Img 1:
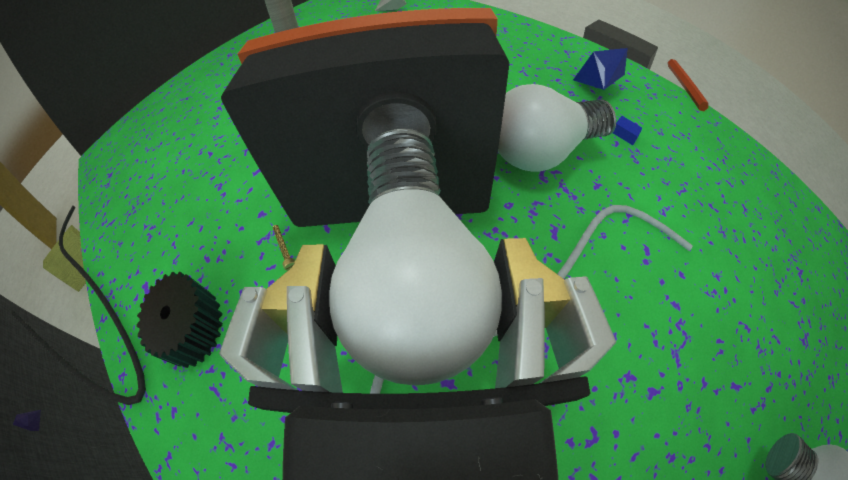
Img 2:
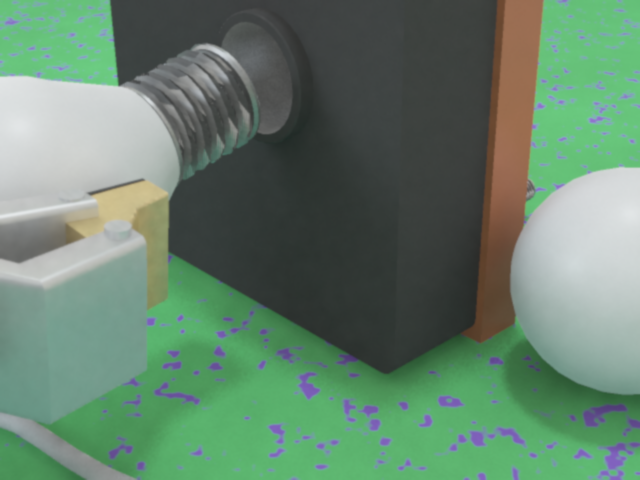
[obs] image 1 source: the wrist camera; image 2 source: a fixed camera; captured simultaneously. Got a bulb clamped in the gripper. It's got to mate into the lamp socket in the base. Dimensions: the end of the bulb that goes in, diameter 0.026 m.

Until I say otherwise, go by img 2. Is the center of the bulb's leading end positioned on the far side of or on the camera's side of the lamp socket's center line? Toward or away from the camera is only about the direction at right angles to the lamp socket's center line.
camera's side

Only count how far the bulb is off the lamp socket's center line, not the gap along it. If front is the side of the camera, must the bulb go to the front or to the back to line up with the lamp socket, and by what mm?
To the back, 1 mm.

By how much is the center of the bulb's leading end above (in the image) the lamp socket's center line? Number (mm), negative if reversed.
-1

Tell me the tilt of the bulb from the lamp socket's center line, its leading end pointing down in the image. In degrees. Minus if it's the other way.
-11

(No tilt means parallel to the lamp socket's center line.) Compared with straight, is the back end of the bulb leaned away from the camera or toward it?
Away from the camera
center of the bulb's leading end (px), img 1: x=399, y=148
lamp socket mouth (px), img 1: x=396, y=130
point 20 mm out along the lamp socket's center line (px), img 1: x=396, y=165
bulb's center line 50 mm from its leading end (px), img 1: x=412, y=274
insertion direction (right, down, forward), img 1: [-0.05, -0.85, 0.52]
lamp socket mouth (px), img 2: x=254, y=78
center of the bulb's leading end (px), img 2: x=225, y=92
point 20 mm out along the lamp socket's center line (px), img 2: x=188, y=98
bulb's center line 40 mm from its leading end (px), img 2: x=90, y=169
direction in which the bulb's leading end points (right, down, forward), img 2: [0.68, -0.49, 0.55]
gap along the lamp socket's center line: 10 mm
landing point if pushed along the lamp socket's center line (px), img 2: x=258, y=82
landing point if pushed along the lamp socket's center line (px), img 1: x=399, y=131

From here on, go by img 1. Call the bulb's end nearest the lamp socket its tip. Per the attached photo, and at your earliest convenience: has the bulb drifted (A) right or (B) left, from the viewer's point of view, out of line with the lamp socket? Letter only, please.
A
